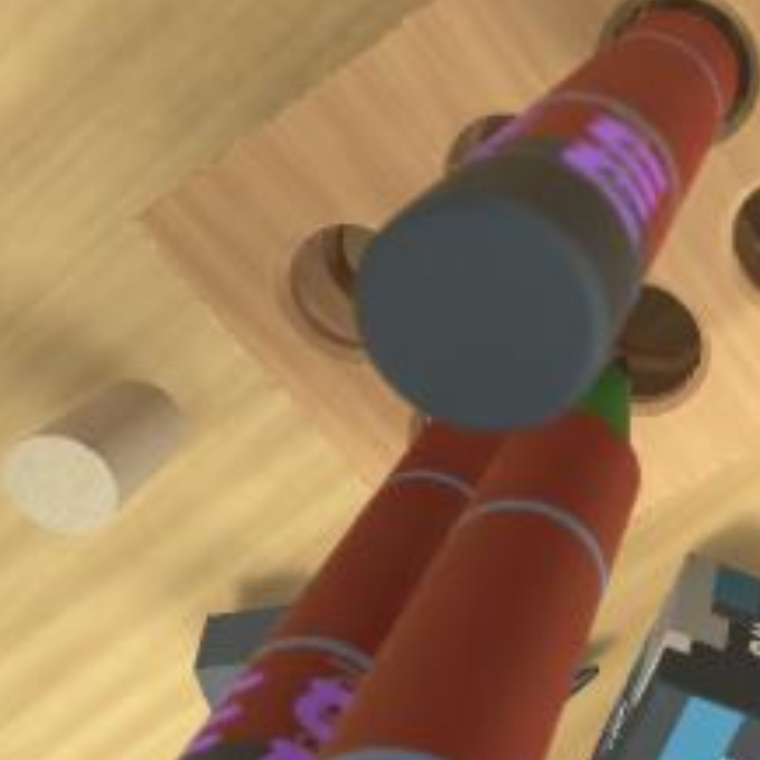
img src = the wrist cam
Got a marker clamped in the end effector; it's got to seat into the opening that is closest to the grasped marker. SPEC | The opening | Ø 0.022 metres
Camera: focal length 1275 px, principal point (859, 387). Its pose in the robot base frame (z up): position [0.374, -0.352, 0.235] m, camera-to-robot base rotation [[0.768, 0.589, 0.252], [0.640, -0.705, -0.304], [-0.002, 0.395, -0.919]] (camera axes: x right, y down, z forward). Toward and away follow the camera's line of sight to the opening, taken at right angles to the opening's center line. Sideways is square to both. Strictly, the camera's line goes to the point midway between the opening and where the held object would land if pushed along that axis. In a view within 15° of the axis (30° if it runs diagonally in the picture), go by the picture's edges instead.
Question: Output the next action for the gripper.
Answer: It's lined up and straight, so slide it straight in.
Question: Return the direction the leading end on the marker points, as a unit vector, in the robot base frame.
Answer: [0.00, 0.00, -1.00]
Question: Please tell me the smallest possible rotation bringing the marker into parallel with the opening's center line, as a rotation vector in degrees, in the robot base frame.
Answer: [0, 0, 0]
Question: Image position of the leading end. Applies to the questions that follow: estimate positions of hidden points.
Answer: (623, 360)
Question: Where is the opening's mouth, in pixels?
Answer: (634, 348)
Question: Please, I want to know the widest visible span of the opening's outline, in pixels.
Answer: 134 px
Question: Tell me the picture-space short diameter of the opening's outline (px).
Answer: 120 px
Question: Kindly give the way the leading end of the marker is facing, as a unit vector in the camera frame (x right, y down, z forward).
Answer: [0.00, -0.39, 0.92]
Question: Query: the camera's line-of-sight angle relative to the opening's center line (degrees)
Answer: 24°
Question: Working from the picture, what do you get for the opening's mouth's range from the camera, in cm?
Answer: 21.6 cm
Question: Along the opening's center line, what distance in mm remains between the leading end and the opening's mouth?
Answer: 5.4 mm
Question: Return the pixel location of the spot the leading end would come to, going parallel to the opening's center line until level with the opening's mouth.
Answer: (628, 348)
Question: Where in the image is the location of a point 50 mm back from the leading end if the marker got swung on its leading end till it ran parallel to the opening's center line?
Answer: (555, 507)
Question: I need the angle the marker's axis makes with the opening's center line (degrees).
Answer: 0°
